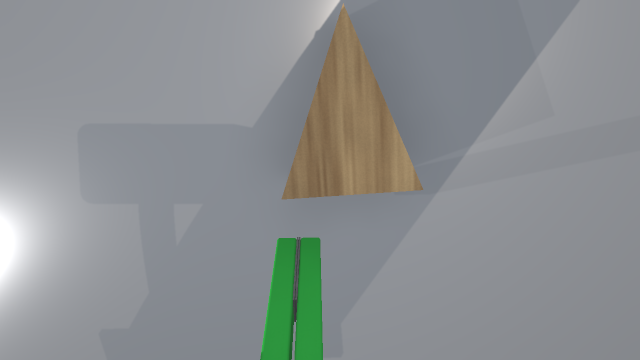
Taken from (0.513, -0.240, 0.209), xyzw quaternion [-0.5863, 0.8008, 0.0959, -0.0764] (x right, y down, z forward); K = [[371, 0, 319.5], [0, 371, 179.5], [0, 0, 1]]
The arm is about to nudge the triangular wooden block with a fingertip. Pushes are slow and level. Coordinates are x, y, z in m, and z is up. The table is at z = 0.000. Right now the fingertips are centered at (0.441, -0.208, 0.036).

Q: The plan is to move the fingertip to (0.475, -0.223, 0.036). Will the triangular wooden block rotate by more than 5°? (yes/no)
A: yes

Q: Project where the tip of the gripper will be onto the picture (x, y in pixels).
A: (306, 175)

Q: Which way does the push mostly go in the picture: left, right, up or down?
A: up

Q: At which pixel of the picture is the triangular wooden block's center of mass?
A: (345, 130)

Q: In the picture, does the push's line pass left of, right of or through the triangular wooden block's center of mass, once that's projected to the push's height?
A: Left of it

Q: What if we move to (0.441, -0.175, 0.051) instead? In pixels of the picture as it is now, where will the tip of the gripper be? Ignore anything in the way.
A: (230, 281)

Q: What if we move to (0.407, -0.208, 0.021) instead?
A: (319, 289)

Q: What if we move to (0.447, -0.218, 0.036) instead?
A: (315, 231)

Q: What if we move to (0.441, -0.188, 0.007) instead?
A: (268, 235)

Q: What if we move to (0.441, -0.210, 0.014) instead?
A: (303, 230)
